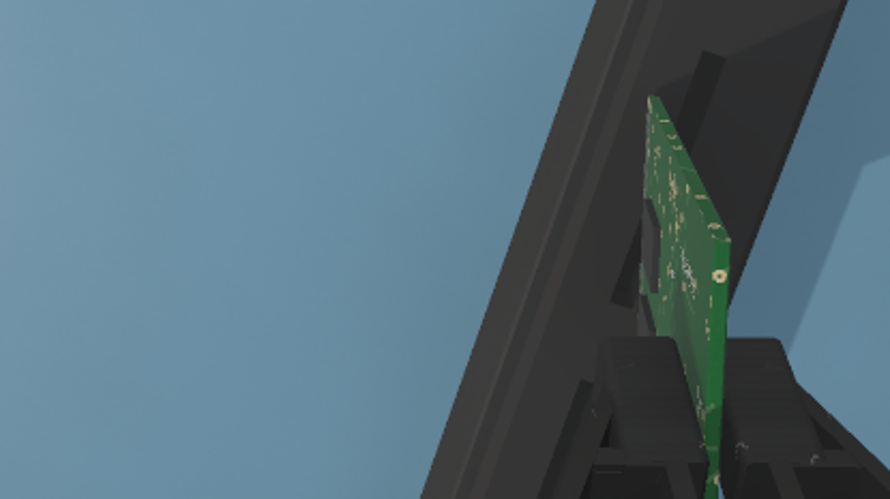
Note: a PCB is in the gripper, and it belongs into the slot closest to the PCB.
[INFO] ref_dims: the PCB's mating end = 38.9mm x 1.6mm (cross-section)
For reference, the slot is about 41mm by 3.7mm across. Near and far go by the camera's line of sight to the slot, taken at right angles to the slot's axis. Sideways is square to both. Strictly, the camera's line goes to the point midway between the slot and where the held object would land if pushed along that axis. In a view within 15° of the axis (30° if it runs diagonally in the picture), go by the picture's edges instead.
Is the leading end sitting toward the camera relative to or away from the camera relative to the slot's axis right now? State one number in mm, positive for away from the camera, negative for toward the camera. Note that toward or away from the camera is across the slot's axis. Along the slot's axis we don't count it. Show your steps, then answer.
Leading end at x=647, y=224, slot at x=666, y=182
Gap along the axis ≈ 2.0 mm
Pushed straight in, it lands at x=645, y=219
Its miss has a component of 21.4 px away from the camera
Scale that way ≈ 6.4 px/mm
Offset = 21.4 / 6.4 = 3.3 mm
=> 3.3

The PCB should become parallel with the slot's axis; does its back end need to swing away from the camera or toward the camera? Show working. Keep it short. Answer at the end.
If it were straight, the PCB would be seen about 23° from end-on
It's seen about 19° from end-on
Its back end leans 23 - 19 = 4° toward the camera, so its leading end points away from the camera
=> Away

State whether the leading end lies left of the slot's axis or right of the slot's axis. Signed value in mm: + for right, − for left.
-5.7

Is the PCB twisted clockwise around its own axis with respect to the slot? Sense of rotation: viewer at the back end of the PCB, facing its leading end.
No

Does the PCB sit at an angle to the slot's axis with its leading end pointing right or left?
Right

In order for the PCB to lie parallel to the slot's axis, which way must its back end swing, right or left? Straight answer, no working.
Right

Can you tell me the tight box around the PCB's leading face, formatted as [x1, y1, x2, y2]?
[636, 95, 658, 348]

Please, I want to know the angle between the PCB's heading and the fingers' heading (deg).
19
